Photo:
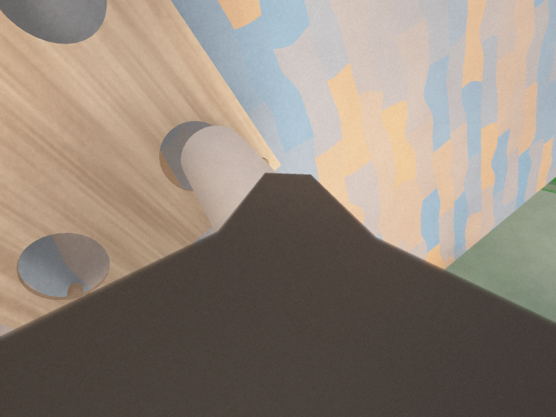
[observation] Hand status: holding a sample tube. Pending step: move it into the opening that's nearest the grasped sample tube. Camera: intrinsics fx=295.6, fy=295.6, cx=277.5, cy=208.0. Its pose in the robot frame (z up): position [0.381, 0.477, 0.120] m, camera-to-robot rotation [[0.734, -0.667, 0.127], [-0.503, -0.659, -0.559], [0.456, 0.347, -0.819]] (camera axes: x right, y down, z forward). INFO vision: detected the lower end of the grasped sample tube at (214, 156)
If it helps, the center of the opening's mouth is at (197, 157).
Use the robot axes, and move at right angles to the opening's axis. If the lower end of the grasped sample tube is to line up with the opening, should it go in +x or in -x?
-x

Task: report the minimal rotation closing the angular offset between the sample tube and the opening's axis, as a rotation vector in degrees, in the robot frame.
[-12, 7, 0]

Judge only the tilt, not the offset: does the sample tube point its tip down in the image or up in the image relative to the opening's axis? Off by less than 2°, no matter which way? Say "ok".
Up

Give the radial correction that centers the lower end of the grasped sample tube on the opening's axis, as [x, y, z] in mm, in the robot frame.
[-4.2, 2.5, 0.0]

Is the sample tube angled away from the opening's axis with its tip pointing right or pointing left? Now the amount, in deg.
Left, 1.5°

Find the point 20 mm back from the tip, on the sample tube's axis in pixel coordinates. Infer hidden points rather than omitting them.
(237, 188)

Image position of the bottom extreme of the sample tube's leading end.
(214, 182)

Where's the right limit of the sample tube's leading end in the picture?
(241, 153)

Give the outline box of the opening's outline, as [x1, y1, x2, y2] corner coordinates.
[159, 121, 231, 191]

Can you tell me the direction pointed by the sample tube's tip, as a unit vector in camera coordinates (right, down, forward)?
[-0.47, -0.55, 0.69]

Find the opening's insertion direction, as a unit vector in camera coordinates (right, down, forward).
[-0.46, -0.35, 0.82]

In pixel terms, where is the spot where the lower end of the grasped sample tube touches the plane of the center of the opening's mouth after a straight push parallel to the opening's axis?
(212, 155)

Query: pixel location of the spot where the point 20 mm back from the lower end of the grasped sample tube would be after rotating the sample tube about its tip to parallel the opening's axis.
(235, 172)
